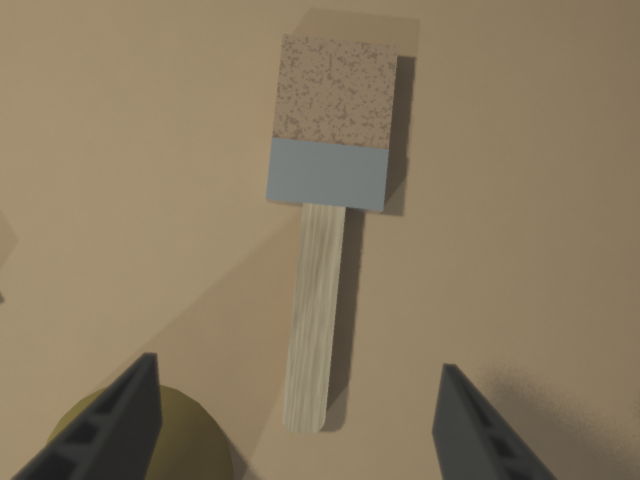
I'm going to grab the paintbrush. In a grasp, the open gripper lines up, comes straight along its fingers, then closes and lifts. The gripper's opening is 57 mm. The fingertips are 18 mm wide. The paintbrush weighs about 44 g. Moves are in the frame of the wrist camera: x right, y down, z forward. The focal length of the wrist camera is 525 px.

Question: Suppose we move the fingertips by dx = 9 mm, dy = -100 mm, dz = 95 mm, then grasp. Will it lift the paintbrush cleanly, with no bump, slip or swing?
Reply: No
